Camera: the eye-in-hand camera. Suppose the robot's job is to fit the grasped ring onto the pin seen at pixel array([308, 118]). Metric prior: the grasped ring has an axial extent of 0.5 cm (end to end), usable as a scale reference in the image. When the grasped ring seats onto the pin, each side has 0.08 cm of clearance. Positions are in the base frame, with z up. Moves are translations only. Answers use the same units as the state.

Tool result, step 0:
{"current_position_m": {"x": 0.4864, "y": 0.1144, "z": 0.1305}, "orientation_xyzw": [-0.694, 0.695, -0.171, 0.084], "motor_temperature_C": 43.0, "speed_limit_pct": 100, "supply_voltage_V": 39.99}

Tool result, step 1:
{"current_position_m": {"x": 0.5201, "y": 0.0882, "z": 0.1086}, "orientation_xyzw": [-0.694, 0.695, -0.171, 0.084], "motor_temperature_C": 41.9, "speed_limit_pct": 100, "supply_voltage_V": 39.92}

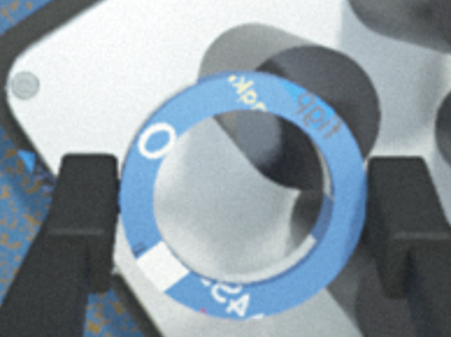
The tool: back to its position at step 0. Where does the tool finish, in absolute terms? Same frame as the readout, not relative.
{"x": 0.4864, "y": 0.1144, "z": 0.1305}
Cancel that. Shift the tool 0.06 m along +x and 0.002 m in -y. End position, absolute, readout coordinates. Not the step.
{"x": 0.5801, "y": 0.0862, "z": 0.1086}
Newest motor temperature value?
41.9 C
